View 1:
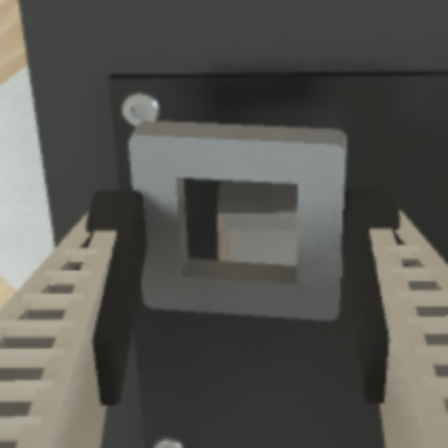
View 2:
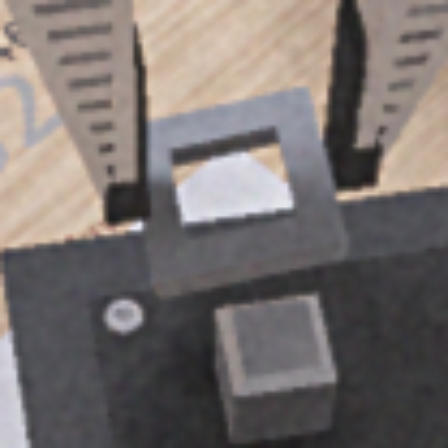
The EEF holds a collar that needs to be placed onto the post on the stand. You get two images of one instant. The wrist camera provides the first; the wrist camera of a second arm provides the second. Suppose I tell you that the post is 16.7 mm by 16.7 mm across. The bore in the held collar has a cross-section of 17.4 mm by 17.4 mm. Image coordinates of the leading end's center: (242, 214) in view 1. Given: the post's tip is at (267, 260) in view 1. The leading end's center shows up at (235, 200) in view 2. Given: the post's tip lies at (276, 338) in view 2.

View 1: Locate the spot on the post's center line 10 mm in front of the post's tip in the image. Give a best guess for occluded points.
(267, 295)

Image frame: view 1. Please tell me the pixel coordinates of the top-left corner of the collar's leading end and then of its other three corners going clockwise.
(136, 119), (347, 129), (339, 302), (150, 289)

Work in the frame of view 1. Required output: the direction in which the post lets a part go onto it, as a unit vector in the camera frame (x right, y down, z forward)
[0.01, -0.52, 0.86]

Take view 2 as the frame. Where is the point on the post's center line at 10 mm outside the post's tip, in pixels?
(279, 302)

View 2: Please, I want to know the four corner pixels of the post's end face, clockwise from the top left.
(230, 310), (307, 299), (323, 365), (245, 377)

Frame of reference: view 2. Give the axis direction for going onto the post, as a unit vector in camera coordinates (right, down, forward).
[0.01, 0.42, 0.91]

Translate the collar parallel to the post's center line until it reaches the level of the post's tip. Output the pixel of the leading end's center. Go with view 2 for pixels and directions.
(233, 250)

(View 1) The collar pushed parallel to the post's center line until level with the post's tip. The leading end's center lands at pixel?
(243, 170)

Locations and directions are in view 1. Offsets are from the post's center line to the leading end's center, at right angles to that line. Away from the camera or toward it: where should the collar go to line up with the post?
Away from it

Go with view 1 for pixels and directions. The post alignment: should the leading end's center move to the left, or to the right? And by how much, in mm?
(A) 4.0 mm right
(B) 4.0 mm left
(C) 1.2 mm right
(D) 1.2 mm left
A

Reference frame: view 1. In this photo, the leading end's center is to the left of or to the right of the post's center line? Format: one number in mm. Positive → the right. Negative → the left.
-4.0

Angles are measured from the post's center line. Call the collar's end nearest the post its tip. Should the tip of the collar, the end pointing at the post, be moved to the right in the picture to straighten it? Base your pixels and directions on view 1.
No

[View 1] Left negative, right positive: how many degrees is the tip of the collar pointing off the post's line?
7°

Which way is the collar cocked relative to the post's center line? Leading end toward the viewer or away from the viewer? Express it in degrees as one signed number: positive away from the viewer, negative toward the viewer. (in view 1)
0

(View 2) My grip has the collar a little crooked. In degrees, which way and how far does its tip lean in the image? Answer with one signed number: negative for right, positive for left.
-7°

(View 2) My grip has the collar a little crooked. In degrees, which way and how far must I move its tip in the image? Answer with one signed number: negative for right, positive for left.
7°
